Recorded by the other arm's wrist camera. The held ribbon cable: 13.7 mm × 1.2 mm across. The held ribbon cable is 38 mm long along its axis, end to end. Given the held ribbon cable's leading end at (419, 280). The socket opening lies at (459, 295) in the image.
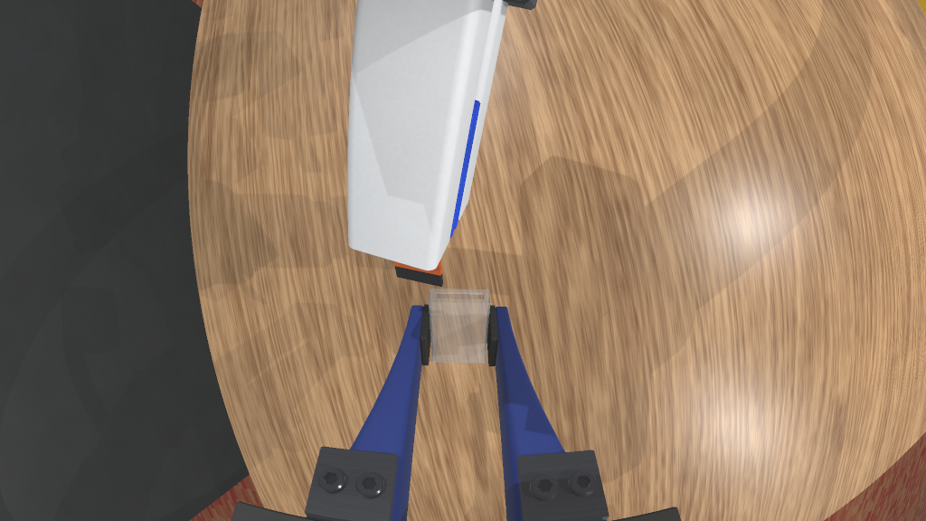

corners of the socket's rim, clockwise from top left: (436, 292), (483, 293), (483, 298), (435, 297)
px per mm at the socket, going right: 3.2
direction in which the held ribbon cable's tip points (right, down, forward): [0.04, 0.79, 0.62]
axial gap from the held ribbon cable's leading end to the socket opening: 12.3 mm
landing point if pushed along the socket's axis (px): (422, 312)
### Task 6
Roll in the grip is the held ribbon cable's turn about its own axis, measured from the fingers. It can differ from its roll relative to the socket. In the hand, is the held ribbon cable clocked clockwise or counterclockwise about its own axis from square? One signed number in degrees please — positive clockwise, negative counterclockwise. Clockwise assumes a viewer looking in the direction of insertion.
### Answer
6
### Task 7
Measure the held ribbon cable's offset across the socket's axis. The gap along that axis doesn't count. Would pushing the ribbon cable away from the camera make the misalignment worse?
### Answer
No
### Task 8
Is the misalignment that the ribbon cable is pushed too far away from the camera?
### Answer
No
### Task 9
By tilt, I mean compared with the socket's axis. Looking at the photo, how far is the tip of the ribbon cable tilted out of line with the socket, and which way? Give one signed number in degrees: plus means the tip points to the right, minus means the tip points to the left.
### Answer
3°
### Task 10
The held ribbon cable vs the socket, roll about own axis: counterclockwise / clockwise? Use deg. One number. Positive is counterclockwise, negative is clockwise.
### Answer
-19
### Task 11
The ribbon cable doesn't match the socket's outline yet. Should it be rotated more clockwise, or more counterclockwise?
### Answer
It should be rotated more counterclockwise.
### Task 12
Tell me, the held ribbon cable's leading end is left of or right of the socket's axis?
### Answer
left
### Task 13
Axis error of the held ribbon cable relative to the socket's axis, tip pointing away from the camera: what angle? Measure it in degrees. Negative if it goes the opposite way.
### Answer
2
